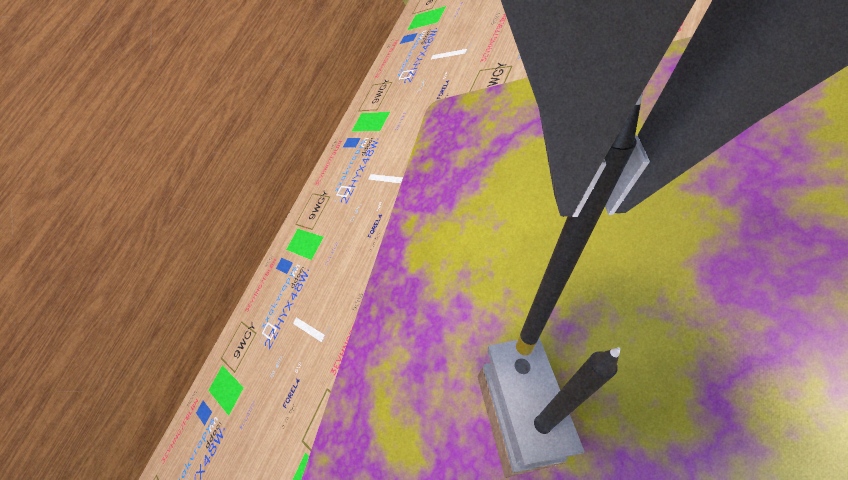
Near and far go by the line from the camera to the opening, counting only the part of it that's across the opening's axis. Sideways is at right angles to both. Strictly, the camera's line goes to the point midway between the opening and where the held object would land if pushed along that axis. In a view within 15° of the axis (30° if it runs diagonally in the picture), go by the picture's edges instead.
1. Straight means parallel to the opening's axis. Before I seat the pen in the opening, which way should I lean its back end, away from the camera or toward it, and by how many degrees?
Toward the camera, by 2.7 degrees.
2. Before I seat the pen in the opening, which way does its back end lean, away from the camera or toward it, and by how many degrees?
Away from the camera, by 2.7 degrees.
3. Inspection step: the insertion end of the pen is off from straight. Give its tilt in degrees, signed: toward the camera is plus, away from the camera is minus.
2.7°
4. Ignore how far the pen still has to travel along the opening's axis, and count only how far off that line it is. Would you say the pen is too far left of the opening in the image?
Yes
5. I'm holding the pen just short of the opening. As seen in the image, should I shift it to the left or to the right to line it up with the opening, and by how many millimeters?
To the right, 3.0 mm
